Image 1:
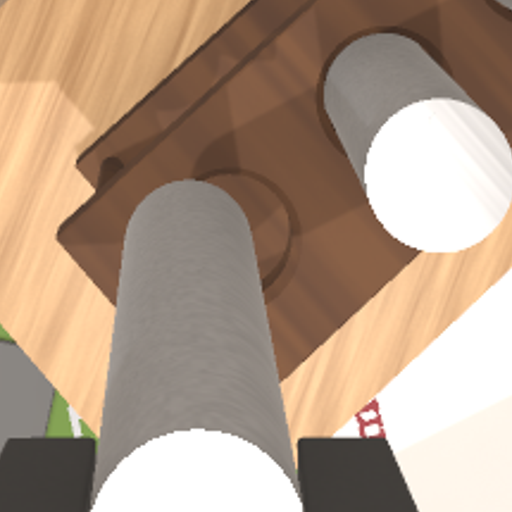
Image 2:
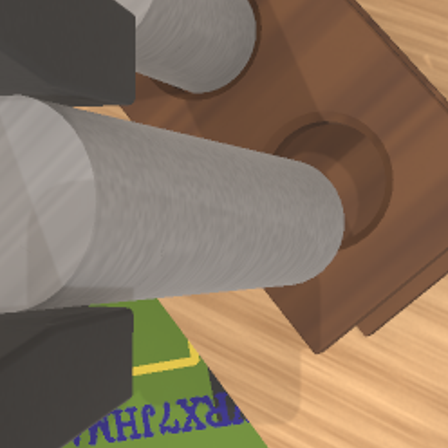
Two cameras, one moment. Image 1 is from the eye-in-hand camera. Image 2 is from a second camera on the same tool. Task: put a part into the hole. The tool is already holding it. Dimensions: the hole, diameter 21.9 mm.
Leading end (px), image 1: (188, 246)
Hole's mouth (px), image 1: (230, 241)
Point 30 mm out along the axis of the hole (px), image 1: (239, 317)
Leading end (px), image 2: (282, 222)
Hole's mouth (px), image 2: (321, 181)
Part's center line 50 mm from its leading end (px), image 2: (150, 213)
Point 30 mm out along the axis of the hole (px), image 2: (269, 170)
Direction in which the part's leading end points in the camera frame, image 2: [0.44, 0.03, 0.90]
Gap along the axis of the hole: 11 mm
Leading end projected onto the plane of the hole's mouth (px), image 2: (301, 223)
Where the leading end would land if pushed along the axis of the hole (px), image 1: (187, 221)
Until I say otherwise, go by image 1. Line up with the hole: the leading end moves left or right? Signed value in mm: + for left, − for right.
-7
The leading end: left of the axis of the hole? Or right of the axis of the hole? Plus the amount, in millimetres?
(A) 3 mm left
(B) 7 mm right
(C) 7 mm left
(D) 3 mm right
C
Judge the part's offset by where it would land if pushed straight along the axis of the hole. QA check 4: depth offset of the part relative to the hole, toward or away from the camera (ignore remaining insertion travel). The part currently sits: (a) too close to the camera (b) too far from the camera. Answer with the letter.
a
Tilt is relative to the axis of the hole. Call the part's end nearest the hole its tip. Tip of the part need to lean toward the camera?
Yes
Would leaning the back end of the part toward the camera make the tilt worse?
Yes
